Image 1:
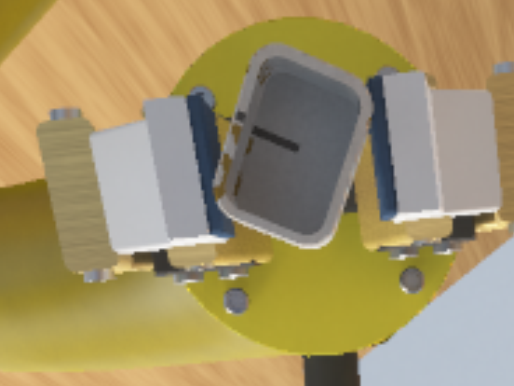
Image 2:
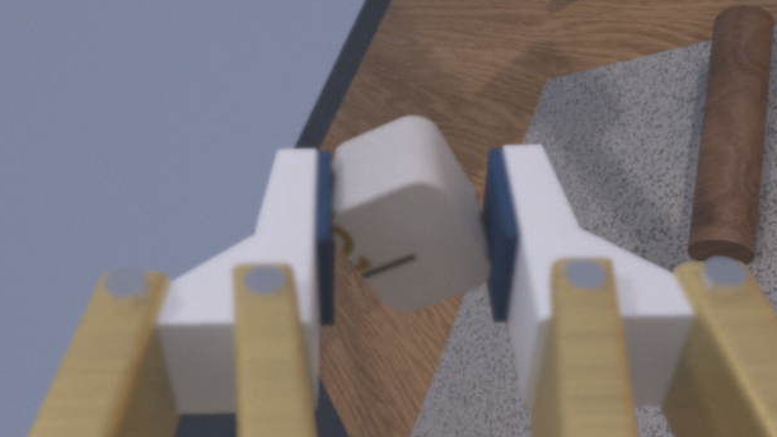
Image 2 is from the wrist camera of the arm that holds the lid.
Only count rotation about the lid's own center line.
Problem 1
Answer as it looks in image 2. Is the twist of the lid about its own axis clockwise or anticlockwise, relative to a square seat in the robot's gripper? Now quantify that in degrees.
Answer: 27° anticlockwise
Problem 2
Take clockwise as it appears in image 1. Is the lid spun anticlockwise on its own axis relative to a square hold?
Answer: No
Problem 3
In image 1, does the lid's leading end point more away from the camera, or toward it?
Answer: Toward
